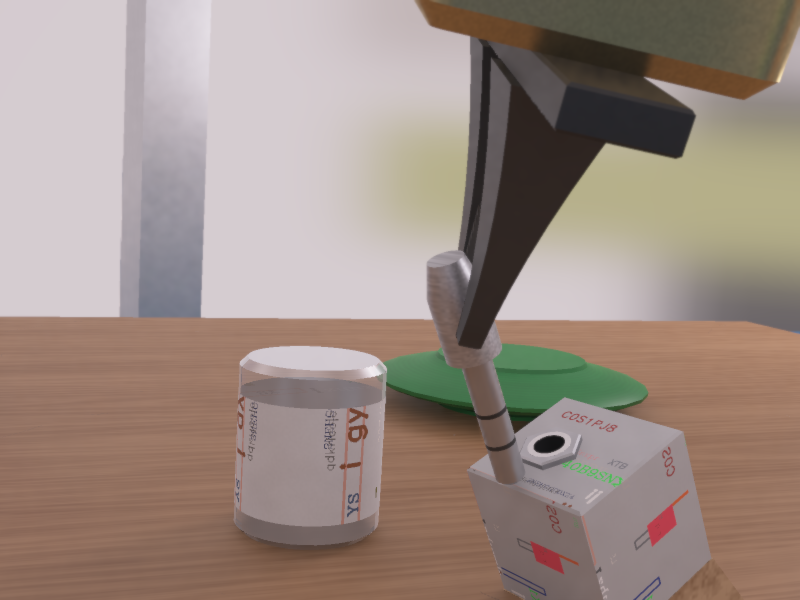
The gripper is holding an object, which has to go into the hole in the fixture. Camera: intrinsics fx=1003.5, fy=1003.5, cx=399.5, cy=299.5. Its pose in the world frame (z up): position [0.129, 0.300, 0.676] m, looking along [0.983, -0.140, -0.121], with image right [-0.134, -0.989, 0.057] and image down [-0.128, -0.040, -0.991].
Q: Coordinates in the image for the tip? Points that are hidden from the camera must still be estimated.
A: [511, 478]

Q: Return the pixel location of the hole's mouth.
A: [549, 444]

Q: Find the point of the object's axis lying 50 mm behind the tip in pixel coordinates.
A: [446, 262]

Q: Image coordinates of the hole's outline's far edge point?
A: [546, 436]

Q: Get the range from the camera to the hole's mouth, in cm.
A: 22.1 cm

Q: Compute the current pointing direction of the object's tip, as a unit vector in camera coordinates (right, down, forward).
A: [0.29, 0.89, 0.36]

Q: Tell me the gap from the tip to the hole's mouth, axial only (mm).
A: 0 mm

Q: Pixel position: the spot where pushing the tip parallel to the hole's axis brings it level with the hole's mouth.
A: [511, 479]

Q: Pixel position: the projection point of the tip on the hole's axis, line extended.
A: [549, 443]

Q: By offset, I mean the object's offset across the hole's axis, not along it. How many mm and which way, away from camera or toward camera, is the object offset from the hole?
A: 9 mm toward the camera.

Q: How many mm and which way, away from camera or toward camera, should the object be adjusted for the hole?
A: 9 mm away from the camera.

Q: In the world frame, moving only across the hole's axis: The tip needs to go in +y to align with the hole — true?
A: No

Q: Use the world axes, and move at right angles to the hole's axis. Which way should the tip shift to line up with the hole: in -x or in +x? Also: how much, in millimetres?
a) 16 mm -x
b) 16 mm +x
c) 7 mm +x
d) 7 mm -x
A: c

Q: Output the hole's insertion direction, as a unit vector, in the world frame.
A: [0.20, -0.37, -0.91]

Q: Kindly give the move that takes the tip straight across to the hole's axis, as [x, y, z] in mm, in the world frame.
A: [7.3, -9.7, 5.6]
